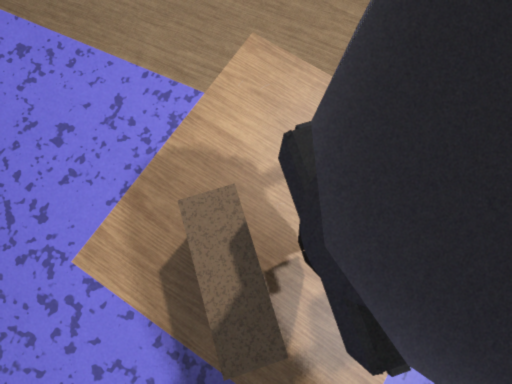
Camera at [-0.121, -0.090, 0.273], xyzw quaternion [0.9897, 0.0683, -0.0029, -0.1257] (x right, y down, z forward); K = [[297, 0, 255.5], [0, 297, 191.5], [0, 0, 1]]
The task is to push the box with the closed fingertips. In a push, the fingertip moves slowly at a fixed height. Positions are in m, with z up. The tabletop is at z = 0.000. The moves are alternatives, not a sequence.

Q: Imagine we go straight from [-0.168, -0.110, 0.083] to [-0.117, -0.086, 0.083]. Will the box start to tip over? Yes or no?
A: Yes

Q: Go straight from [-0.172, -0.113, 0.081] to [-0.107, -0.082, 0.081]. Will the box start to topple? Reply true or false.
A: true

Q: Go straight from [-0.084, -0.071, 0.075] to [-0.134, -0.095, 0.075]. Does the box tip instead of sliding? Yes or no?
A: Yes
